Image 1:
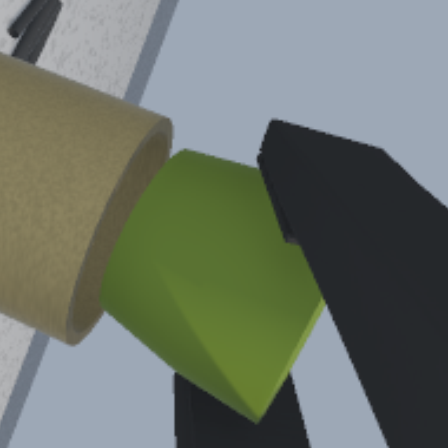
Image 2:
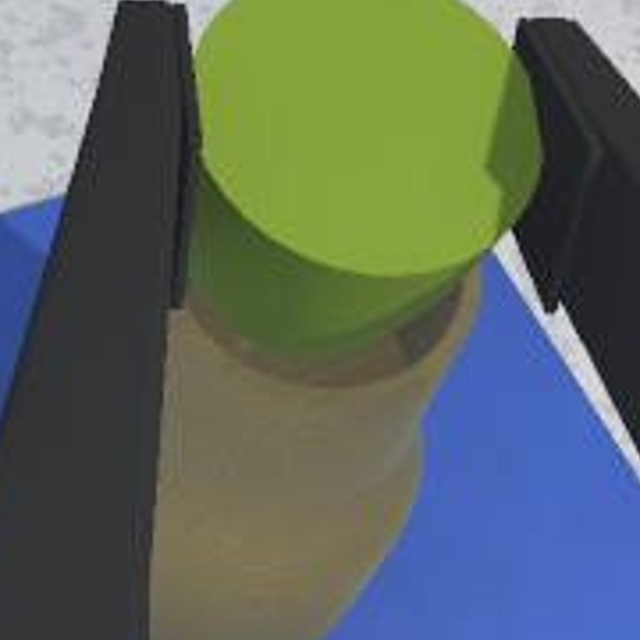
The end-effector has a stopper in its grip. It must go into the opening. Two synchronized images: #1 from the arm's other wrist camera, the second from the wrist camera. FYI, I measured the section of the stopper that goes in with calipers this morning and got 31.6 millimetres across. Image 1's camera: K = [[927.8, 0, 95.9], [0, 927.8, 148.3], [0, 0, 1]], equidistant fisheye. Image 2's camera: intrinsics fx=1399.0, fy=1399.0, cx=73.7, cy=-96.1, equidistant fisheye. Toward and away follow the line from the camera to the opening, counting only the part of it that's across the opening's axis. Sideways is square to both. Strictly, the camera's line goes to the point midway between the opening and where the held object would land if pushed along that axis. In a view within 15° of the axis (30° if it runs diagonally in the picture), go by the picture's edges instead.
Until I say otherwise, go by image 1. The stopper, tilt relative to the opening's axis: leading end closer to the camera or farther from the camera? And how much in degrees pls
3.8° farther

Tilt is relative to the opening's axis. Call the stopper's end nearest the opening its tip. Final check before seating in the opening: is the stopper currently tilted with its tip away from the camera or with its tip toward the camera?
It is tilted with its tip 3.8° away from the camera.

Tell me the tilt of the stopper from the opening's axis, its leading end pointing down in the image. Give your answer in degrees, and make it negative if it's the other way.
-4.8

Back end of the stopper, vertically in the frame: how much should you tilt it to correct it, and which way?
4.8°, up

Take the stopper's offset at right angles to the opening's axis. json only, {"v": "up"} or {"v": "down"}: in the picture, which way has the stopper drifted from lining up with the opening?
{"v": "up"}

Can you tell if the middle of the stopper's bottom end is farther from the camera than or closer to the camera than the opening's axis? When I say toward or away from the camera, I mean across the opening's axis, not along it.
closer

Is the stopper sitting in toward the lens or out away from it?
in
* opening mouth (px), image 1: (122, 233)
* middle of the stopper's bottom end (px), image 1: (147, 230)
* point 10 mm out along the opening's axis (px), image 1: (184, 259)
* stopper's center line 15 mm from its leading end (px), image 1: (238, 278)
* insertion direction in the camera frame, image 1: [-0.90, -0.37, 0.25]
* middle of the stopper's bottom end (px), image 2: (304, 244)
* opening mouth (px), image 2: (320, 256)
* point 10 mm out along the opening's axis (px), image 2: (338, 205)
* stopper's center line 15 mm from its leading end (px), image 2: (338, 174)
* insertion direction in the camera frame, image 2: [-0.04, 0.72, 0.69]
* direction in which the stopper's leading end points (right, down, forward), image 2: [-0.08, 0.65, 0.76]
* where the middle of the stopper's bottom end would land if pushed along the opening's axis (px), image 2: (298, 261)
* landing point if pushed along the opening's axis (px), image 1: (125, 220)

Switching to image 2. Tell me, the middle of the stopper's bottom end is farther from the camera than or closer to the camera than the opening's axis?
closer

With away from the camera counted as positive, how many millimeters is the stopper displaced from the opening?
-2 mm

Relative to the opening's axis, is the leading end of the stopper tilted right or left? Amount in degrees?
4.3° left

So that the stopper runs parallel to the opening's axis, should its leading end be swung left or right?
right
